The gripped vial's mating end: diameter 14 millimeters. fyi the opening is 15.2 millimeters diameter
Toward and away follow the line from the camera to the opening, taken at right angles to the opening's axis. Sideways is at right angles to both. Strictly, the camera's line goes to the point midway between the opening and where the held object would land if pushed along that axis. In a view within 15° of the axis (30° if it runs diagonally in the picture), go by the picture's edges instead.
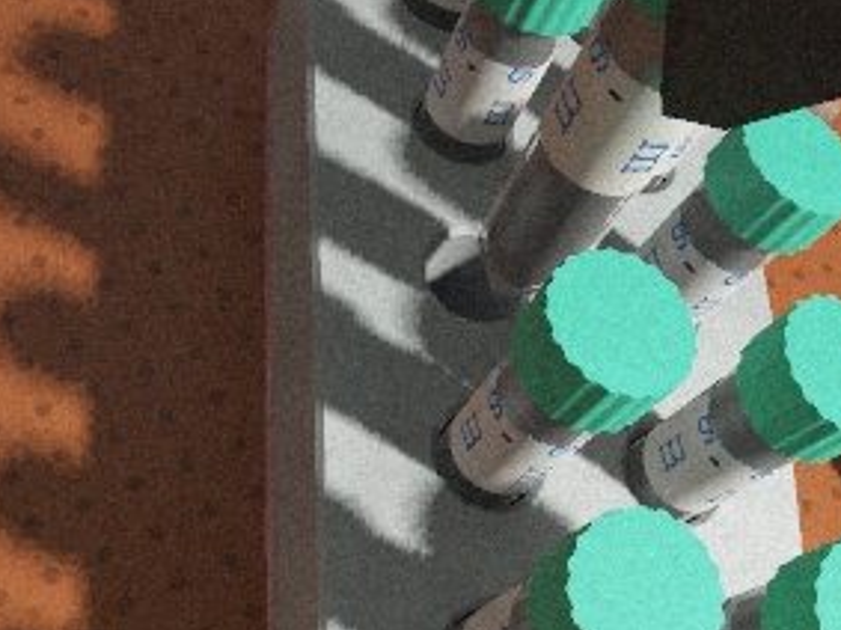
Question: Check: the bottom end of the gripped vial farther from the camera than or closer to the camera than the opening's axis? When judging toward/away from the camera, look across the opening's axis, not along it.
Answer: closer
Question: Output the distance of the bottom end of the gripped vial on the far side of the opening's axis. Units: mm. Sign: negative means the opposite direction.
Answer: -1
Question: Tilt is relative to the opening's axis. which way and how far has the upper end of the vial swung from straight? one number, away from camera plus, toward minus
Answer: -2°
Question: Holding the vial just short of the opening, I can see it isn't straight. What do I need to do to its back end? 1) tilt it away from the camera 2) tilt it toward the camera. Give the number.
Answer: 1
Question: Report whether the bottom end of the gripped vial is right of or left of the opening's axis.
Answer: right
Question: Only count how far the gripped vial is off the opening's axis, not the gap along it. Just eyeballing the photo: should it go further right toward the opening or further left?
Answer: It should go further left.
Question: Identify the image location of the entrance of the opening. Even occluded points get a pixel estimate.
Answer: (477, 274)
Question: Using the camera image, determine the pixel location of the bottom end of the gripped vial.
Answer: (501, 287)
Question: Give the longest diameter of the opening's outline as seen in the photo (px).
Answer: 103 px
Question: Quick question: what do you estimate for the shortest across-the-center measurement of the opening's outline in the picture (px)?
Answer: 81 px
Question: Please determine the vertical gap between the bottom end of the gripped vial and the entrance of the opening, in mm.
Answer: 3 mm
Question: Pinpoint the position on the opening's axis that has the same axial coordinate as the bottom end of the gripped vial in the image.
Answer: (483, 265)
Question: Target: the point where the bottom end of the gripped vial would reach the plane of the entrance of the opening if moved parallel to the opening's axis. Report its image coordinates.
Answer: (495, 295)
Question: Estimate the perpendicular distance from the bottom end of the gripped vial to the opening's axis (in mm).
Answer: 4 mm
